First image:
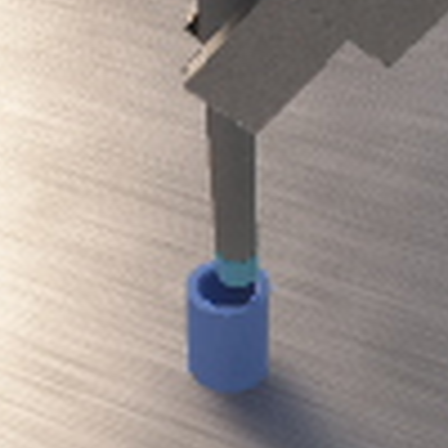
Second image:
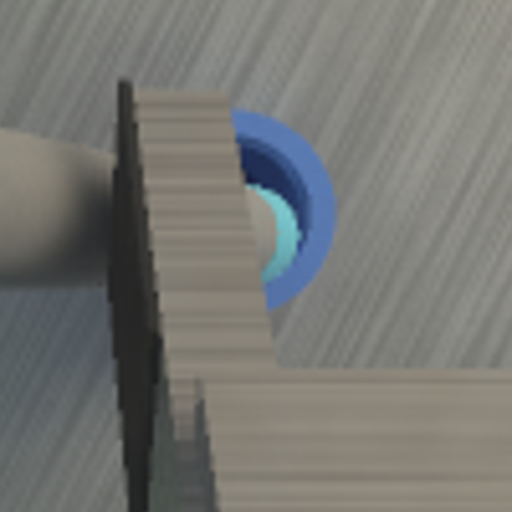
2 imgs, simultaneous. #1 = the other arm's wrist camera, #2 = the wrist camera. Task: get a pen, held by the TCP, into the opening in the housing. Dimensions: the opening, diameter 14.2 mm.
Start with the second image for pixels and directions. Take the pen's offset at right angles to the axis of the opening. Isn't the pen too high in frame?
No
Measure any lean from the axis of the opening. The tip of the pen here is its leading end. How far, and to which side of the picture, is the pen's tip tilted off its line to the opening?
18° to the right
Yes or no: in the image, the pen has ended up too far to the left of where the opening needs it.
No
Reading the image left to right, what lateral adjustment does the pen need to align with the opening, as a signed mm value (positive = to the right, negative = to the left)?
-1.3 mm
